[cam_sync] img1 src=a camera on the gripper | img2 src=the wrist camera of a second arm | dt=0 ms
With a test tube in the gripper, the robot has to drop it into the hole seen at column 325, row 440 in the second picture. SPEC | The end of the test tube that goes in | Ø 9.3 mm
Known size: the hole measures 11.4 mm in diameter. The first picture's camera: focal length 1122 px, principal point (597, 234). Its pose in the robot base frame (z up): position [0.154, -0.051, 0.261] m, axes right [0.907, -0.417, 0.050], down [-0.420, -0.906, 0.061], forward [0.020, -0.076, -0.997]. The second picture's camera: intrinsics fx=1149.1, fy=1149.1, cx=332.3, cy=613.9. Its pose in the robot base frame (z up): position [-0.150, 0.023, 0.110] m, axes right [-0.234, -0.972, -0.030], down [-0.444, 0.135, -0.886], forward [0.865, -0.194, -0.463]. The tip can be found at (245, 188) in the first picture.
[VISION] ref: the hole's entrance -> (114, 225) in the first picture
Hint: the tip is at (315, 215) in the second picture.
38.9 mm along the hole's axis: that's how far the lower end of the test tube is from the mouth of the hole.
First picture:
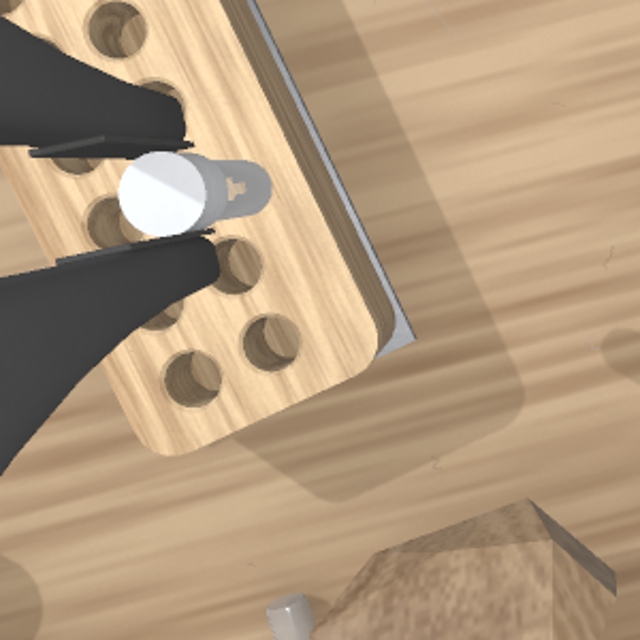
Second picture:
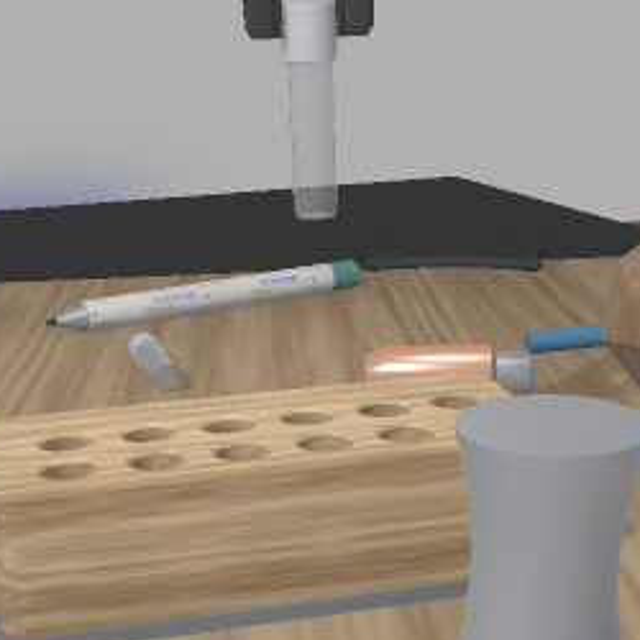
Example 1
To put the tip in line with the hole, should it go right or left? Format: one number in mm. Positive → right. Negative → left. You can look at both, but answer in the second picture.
+0.4
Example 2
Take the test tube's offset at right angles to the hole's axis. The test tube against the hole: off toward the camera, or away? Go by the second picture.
away
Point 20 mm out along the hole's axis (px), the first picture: (73, 231)
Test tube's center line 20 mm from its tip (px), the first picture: (210, 190)
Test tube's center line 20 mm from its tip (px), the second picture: (312, 116)
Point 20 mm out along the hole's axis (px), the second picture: (322, 344)
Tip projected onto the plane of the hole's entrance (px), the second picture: (322, 389)
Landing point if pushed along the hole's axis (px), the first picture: (296, 184)
